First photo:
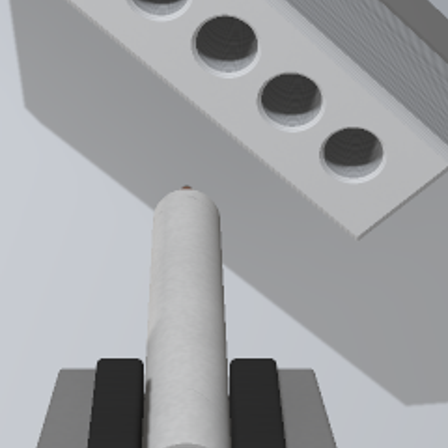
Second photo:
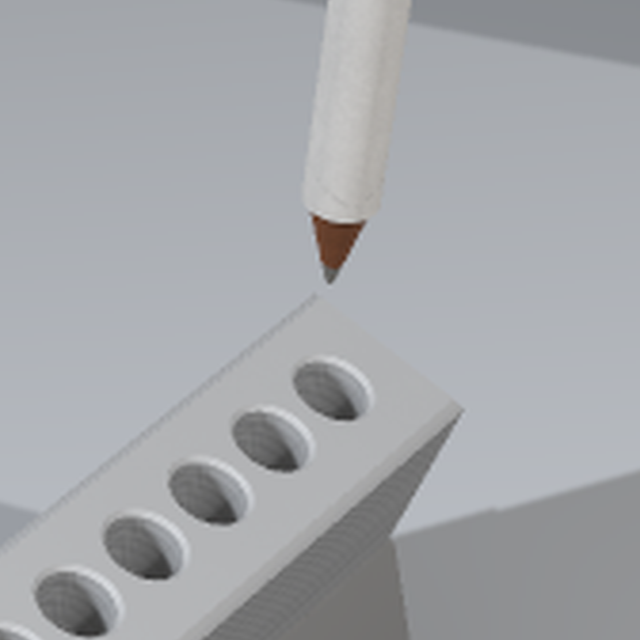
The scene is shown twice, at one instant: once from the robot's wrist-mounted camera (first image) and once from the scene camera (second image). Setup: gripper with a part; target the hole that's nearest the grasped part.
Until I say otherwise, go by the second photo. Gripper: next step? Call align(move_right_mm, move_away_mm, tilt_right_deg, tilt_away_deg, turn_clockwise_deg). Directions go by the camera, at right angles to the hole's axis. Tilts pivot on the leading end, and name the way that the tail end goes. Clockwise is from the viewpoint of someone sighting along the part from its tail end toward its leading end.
align(-0.7, 1.5, 16, 0, 0)
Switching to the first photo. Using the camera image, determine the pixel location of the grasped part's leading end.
(186, 188)
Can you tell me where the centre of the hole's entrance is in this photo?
(226, 46)
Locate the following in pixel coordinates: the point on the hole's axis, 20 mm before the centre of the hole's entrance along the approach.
(213, 111)
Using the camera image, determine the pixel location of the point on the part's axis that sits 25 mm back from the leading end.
(186, 255)
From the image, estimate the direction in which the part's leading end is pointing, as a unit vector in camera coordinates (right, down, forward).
[0.00, -0.52, 0.85]
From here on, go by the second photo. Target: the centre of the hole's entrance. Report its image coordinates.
(210, 490)
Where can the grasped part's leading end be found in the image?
(329, 281)
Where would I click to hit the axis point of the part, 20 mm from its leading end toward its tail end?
(348, 151)
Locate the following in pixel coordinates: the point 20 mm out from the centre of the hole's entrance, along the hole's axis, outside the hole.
(265, 387)
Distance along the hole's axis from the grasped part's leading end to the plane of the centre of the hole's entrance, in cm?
4.1 cm
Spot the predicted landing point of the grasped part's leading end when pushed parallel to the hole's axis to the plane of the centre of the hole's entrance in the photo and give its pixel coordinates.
(212, 500)
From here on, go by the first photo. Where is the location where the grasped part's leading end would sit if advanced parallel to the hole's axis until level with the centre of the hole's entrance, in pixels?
(216, 46)
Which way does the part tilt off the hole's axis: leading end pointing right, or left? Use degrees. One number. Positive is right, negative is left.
-4
